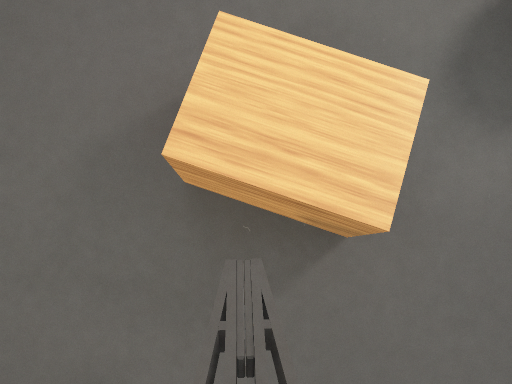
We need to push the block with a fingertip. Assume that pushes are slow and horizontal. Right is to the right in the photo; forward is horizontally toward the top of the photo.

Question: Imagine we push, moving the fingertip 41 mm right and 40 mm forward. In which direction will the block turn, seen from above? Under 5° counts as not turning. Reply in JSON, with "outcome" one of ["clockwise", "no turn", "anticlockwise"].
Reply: {"outcome": "anticlockwise"}
